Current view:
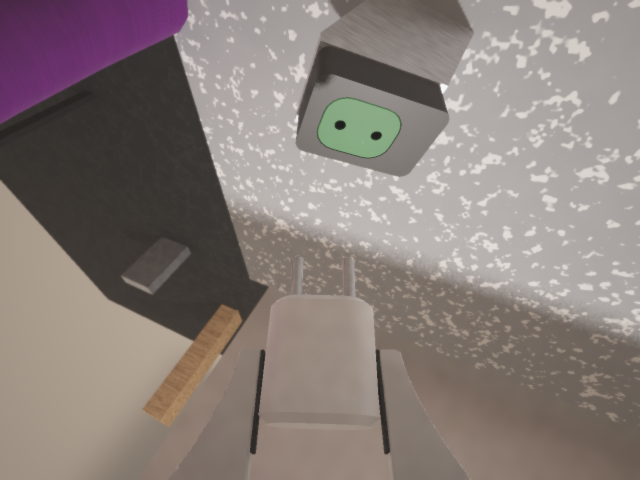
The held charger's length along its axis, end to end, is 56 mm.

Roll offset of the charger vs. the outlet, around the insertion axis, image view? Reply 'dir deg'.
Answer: ccw 18
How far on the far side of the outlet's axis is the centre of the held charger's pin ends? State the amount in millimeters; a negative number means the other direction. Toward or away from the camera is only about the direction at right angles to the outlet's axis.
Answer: +2
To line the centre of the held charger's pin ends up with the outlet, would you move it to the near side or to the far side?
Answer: near side
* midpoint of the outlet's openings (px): (358, 130)
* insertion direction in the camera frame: [0.03, -0.83, 0.55]
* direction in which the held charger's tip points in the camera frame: [0.03, -0.83, 0.55]
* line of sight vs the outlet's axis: 39°
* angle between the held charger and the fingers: 5°
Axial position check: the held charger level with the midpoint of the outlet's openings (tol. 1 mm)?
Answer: no
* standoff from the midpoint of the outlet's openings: 71 mm
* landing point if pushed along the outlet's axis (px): (326, 134)
